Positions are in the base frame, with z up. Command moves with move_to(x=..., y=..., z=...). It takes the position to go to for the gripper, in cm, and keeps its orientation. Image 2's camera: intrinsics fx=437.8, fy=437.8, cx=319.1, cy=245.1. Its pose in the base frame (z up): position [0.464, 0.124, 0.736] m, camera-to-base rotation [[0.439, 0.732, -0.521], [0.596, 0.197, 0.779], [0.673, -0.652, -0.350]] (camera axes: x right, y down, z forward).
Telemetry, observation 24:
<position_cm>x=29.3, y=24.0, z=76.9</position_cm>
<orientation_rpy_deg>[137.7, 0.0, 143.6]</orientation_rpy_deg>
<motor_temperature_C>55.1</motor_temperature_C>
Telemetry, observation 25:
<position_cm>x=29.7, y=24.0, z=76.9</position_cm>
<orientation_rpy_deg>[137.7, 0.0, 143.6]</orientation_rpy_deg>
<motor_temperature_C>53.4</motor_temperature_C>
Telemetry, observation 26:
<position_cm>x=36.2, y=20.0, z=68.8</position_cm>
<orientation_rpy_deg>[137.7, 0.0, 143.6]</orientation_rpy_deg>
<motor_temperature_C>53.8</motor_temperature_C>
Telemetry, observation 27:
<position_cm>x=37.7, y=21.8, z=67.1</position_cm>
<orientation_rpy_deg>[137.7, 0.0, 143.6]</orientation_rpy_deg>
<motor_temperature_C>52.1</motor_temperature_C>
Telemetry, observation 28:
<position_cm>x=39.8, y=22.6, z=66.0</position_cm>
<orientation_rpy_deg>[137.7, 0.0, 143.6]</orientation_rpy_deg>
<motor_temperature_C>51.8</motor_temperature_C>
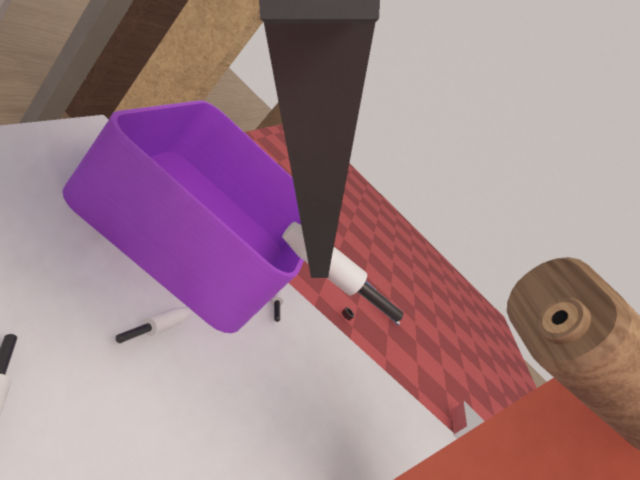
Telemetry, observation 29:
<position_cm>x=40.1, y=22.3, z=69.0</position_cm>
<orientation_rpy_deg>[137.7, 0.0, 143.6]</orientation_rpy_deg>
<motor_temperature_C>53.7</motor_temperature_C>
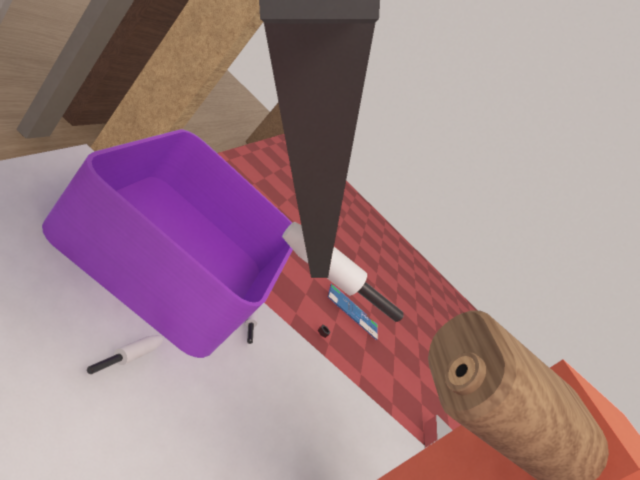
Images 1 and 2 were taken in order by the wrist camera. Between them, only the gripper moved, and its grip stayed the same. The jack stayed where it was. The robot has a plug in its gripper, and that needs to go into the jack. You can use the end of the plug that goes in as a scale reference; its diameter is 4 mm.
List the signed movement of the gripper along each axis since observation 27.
x=2.4, y=0.5, z=1.9
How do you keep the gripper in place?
move_to(x=40.1, y=22.3, z=69.0)
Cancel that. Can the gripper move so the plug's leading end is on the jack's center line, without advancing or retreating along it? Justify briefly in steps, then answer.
Now at x=40.1, y=22.3, z=69.0
Move by x=1.3, y=-1.0, z=0.6
x: 40.1 + 1.3 = 41.4
y: 22.3 - 1.0 = 21.3
z: 69.0 + 0.6 = 69.6
=> move_to(x=41.4, y=21.3, z=69.6)
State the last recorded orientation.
[137.7, 0.0, 143.6]
